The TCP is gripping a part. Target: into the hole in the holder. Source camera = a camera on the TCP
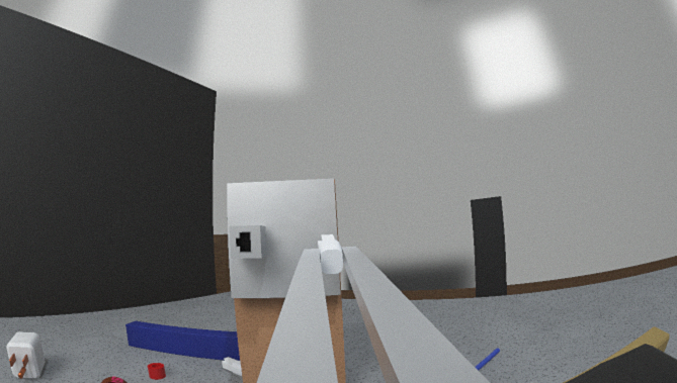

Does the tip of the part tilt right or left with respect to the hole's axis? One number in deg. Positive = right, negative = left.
-1

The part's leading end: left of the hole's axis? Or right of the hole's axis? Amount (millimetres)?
49 mm right

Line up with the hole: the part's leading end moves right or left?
left

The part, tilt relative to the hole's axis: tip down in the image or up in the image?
up

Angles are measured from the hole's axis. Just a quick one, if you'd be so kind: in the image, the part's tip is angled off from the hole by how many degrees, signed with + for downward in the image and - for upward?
-13°

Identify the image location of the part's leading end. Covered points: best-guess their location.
(327, 244)

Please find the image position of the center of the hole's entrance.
(245, 242)

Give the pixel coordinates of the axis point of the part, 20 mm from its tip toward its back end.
(330, 254)

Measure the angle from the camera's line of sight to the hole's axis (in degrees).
12

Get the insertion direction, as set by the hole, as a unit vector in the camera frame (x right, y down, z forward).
[-0.04, 0.17, 0.98]

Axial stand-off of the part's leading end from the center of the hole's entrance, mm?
Can't tell exactly when looking along the axis: probably 0 to 14 mm. A side view would help.

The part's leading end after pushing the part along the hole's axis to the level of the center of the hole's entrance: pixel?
(327, 244)

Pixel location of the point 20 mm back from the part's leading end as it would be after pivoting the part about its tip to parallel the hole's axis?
(329, 245)

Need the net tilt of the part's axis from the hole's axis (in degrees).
13
